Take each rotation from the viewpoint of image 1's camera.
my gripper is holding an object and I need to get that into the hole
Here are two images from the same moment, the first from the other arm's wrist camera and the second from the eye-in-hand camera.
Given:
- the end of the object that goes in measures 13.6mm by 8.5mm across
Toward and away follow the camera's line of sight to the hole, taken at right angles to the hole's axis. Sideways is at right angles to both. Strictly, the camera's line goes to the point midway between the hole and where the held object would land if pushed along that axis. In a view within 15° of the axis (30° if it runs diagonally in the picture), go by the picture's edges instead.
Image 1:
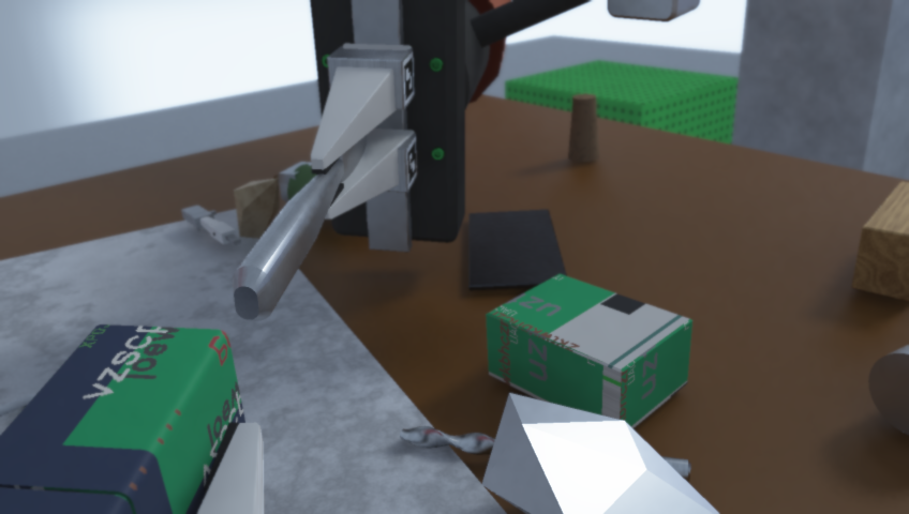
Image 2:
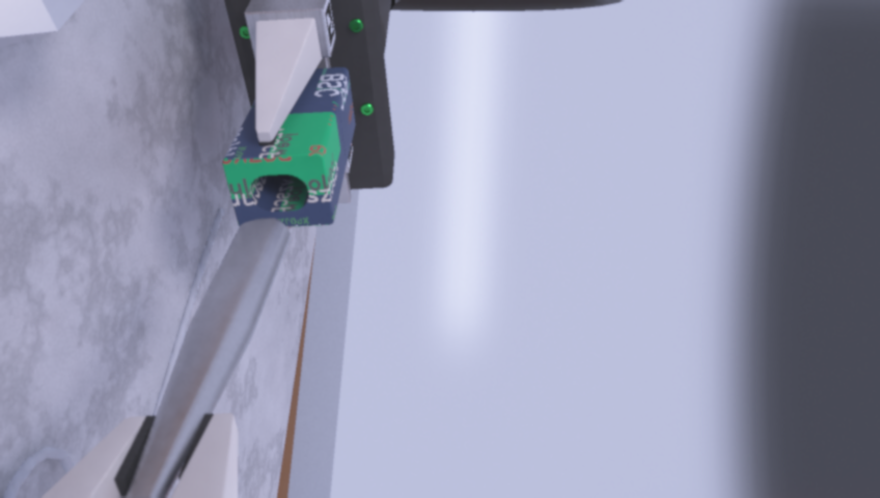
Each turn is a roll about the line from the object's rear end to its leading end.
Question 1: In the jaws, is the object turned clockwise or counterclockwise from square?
clockwise
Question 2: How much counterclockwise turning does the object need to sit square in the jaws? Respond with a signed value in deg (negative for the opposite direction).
3
